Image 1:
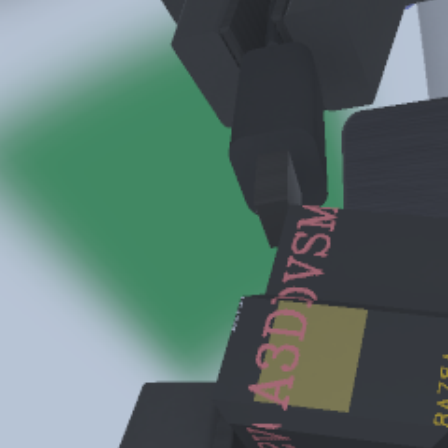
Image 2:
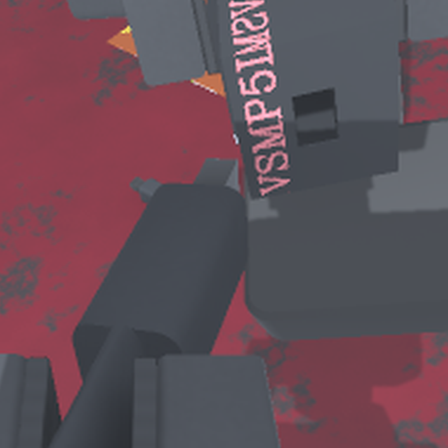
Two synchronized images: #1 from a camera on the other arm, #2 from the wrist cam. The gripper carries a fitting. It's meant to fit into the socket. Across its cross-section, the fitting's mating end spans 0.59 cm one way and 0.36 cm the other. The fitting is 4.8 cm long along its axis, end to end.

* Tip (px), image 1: (278,224)
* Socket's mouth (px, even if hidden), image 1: (379,270)
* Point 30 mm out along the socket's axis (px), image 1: (414,86)
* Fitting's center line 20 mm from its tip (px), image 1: (281,132)
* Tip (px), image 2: (223,181)
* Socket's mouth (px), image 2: (315,118)
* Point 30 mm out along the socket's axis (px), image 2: (350,341)
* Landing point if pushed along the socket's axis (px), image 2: (223,173)
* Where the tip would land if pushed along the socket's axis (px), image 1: (275,233)
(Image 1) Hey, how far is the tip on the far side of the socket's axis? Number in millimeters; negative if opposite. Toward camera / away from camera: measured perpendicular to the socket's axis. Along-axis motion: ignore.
-1.7
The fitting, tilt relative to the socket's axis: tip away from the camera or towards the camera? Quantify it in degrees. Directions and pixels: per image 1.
18° towards
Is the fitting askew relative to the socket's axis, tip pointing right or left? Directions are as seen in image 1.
Right
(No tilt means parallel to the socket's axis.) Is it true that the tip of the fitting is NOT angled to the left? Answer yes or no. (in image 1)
yes
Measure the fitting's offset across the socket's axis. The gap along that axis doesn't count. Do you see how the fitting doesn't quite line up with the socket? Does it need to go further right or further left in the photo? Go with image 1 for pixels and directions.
It needs to go further right.
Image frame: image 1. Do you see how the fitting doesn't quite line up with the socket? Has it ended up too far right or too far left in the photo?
It's ended up too far left.
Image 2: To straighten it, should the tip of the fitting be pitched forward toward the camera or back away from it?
The tip should be pitched forward toward the camera.
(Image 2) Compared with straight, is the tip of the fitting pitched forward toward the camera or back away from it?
The tip is pitched back away from the camera.
